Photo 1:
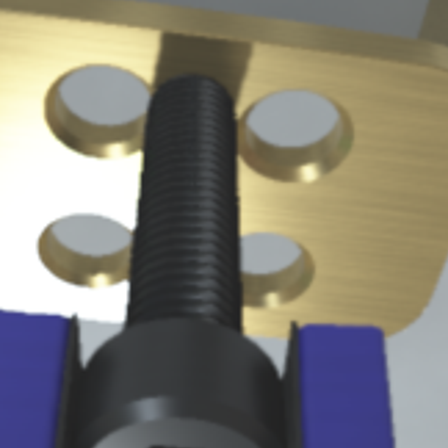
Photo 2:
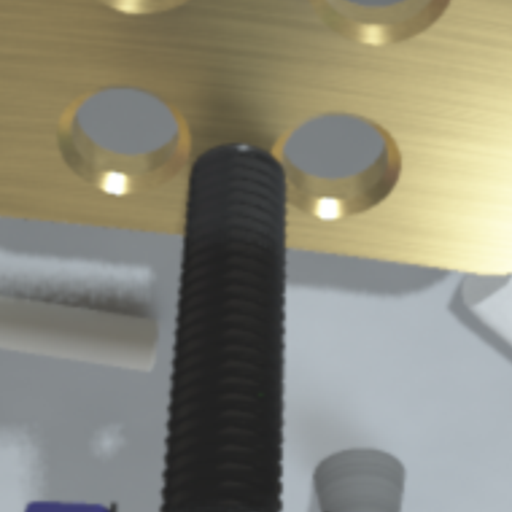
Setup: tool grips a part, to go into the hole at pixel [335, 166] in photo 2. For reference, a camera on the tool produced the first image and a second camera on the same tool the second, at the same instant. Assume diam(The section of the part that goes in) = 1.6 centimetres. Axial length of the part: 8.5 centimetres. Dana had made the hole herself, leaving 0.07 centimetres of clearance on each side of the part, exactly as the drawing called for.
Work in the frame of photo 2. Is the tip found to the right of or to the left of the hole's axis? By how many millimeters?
15.7 mm left
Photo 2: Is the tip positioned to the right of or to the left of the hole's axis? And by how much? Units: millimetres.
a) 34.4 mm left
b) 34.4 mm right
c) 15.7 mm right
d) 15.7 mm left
d
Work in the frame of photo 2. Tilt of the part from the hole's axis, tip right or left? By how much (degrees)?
1° right
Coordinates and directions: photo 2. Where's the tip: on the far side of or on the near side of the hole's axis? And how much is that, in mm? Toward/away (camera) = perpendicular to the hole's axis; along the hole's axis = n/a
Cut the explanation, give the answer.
0.9 mm to the far side
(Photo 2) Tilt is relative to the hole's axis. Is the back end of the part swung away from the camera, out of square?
Yes
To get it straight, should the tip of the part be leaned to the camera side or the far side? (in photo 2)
Lean it 7° to the far side.
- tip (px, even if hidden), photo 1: [191, 111]
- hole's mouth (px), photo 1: [102, 113]
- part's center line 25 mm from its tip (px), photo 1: [188, 190]
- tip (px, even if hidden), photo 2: [238, 175]
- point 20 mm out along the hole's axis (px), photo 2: [341, 248]
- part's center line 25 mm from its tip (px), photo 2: [231, 297]
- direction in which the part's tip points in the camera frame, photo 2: [0.03, -0.84, 0.54]
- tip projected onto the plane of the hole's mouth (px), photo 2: [238, 171]
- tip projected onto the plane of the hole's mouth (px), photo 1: [191, 107]
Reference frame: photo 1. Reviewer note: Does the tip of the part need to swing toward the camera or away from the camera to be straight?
The tip needs to swing 8° toward the camera.
